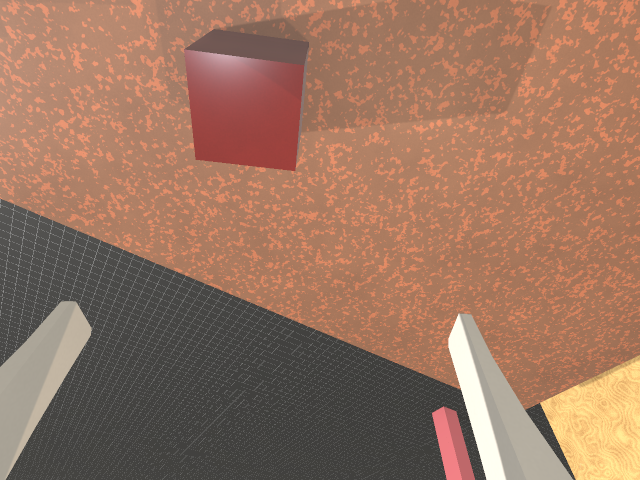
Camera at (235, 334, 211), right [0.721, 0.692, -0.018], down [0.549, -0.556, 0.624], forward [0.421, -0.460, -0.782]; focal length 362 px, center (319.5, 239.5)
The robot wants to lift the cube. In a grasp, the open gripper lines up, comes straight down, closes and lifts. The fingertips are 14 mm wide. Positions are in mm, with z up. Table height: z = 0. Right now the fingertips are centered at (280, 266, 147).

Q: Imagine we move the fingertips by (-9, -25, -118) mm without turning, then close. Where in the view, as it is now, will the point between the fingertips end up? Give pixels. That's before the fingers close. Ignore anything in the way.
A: (255, 163)

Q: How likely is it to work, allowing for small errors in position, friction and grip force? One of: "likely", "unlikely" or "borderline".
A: unlikely

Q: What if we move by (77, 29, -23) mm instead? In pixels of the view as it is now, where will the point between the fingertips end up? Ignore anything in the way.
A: (482, 329)

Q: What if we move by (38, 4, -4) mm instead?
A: (369, 360)

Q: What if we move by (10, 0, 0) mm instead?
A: (295, 336)

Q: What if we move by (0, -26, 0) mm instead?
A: (216, 358)

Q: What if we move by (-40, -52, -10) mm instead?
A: (72, 311)

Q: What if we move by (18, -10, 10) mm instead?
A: (291, 392)

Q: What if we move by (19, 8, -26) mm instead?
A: (334, 274)
